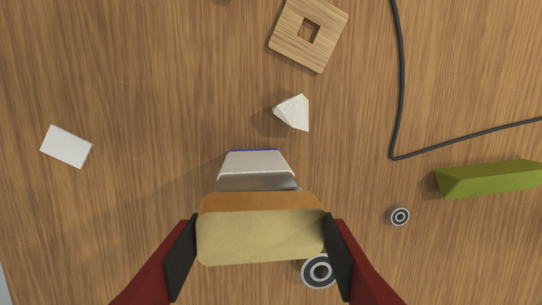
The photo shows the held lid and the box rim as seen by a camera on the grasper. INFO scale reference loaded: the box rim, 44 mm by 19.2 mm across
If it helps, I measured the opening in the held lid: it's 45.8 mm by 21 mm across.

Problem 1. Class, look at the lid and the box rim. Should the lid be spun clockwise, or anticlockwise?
anticlockwise
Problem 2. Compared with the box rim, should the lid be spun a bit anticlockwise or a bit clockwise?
anticlockwise
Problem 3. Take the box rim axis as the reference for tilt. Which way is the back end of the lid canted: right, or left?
It's canted right.
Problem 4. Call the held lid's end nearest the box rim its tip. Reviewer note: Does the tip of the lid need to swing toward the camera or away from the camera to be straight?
The tip needs to swing 7° away from the camera.
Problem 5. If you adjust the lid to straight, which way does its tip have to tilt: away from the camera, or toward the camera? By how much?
Away from the camera, 7 degrees
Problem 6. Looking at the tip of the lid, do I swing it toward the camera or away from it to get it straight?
Away
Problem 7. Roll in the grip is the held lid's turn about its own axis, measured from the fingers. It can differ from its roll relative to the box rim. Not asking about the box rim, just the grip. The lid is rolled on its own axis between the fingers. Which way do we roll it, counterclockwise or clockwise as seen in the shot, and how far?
Counterclockwise, 4°
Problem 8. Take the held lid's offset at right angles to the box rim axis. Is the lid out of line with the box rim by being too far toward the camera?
Yes
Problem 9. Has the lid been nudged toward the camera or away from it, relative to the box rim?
Toward it
